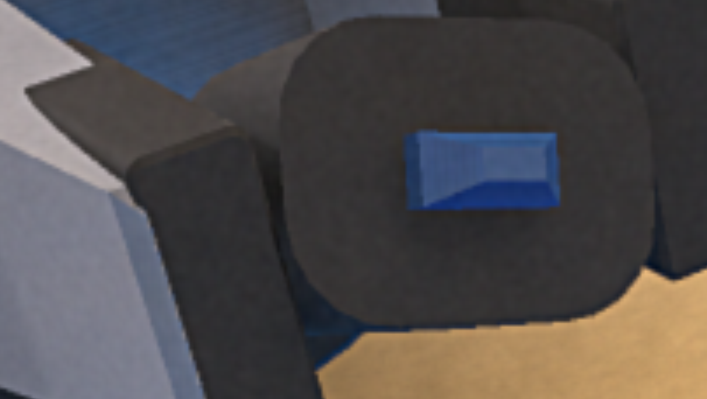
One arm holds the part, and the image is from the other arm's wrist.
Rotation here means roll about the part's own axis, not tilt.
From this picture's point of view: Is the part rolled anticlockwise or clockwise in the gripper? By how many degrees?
19° clockwise
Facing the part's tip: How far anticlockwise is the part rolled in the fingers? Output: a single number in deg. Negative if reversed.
-19
